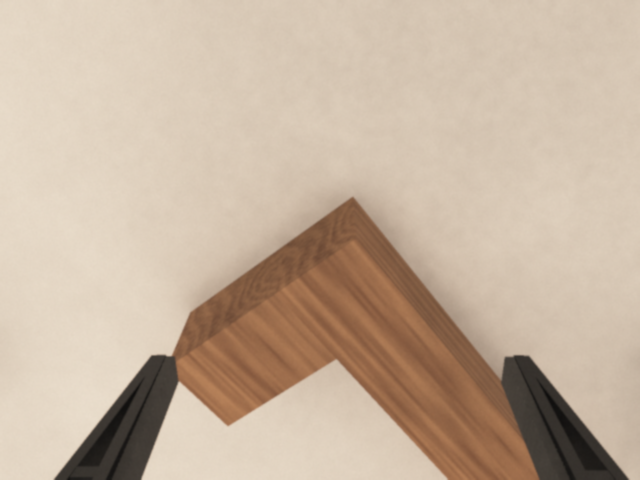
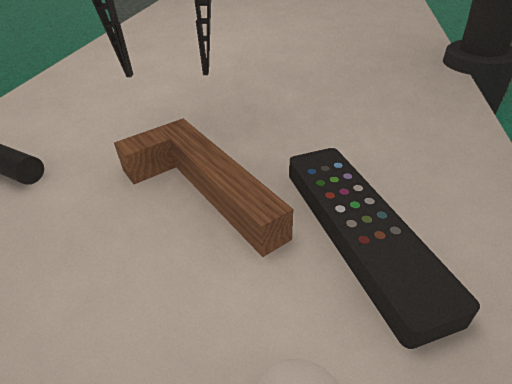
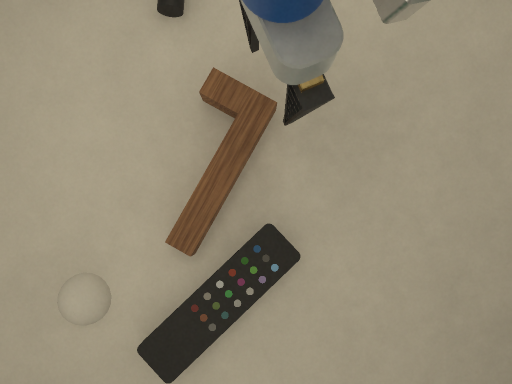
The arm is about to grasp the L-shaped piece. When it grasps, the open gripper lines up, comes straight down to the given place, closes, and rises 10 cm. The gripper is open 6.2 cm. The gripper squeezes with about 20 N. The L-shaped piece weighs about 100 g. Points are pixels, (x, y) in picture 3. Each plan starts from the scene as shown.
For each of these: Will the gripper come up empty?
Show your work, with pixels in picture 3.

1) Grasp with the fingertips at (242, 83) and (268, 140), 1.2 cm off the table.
Way in: clear.
The fingers overlap it by 1.9 cm from their tips.
They meet a corner or a slope.
That's too steep for friction to hold.
Answer: Yes

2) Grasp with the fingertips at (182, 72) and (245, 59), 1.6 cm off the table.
Way in: clear.
Between the pads: nothing. They close 0.3 cm to the side of it.
Answer: Yes
